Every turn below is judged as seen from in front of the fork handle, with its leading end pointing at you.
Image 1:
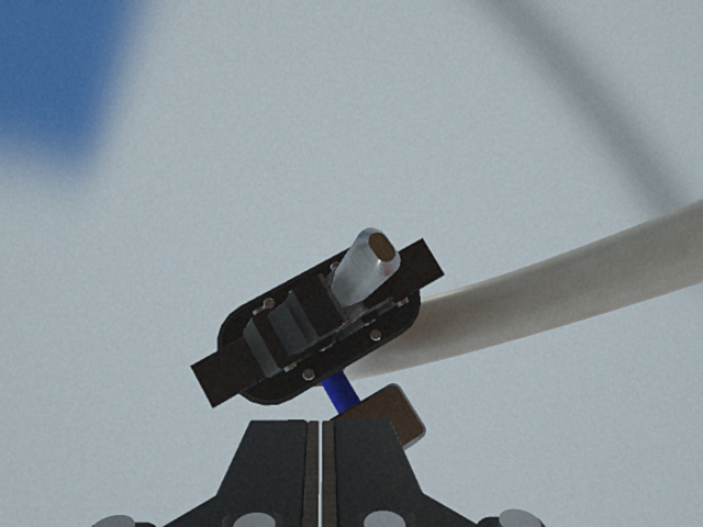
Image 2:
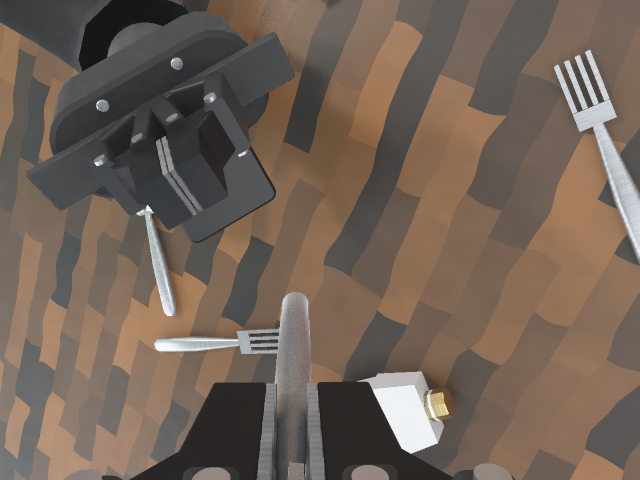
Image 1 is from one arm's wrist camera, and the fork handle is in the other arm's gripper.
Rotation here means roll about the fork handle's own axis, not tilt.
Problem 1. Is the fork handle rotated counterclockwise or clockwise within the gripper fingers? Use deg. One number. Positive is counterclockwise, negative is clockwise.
6
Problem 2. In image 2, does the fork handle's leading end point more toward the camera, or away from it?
Away
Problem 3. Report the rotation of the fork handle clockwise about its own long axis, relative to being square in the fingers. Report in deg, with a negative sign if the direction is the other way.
-6
